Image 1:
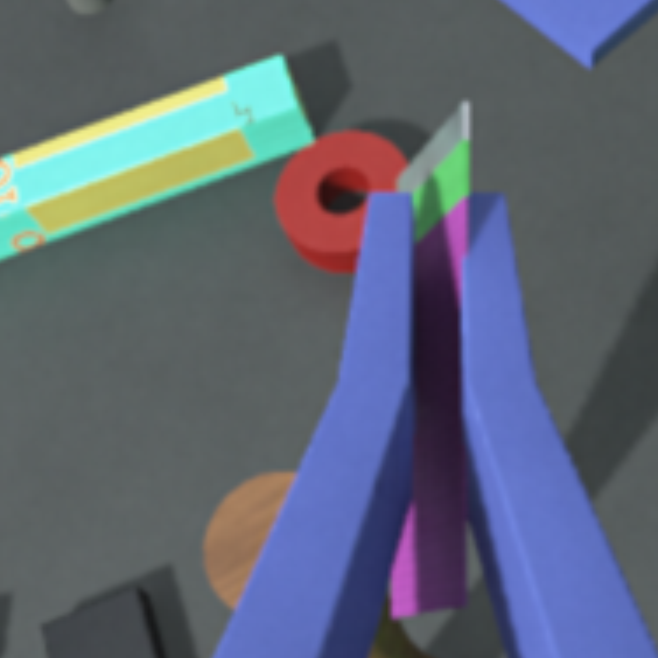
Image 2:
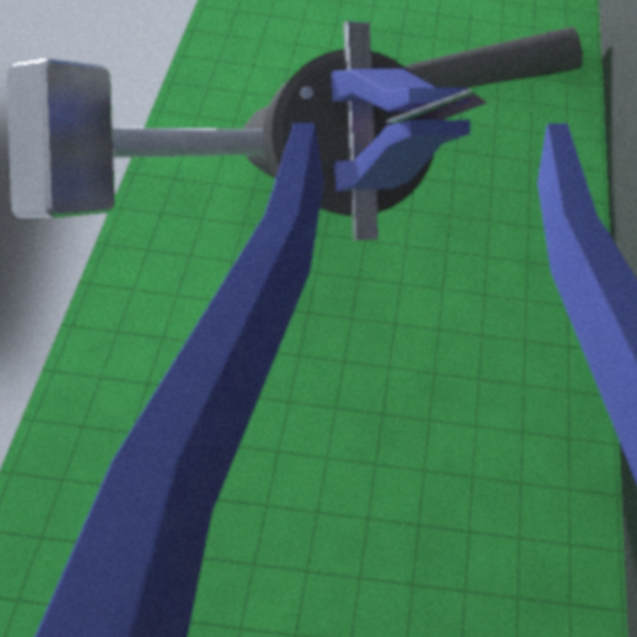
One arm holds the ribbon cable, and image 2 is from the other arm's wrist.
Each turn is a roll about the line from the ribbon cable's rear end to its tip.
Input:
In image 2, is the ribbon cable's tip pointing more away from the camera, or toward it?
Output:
toward
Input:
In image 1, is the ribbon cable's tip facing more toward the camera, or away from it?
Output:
away
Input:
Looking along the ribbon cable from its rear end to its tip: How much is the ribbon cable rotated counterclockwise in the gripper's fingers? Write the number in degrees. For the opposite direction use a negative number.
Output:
-17.6
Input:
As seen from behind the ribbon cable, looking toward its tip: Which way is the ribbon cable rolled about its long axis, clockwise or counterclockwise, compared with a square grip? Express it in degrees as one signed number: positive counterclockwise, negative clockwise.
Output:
-17.6
